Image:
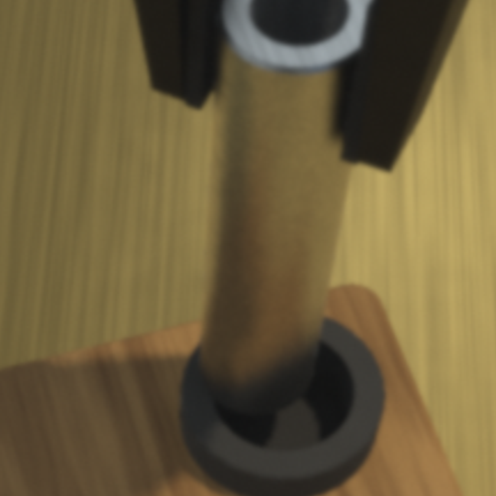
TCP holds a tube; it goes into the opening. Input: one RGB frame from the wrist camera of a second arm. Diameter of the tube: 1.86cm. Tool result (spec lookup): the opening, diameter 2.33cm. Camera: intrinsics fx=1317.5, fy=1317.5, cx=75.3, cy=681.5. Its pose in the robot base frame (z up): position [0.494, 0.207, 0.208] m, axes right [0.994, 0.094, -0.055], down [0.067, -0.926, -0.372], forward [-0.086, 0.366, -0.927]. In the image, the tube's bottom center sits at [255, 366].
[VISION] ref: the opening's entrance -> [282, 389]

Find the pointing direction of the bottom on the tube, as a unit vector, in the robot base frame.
[0.00, 0.00, -1.00]
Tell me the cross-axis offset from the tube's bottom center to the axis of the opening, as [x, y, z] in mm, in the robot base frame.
[4.6, -3.4, 0.0]
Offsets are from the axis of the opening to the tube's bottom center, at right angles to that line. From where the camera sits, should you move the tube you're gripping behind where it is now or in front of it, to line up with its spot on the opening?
In front
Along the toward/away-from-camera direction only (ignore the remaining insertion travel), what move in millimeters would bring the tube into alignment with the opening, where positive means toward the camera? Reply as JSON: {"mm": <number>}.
{"mm": 3.0}
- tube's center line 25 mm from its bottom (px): [268, 264]
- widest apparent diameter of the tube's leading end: 114 px
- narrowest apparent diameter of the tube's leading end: 95 px
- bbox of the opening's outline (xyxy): [211, 330, 354, 450]
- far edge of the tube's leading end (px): [262, 319]
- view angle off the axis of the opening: 35 degrees
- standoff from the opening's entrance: 1.2 mm
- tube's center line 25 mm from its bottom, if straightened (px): [268, 264]
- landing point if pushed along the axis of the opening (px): [255, 370]
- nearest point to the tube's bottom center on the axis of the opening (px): [283, 385]
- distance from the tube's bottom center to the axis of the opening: 5.7 mm
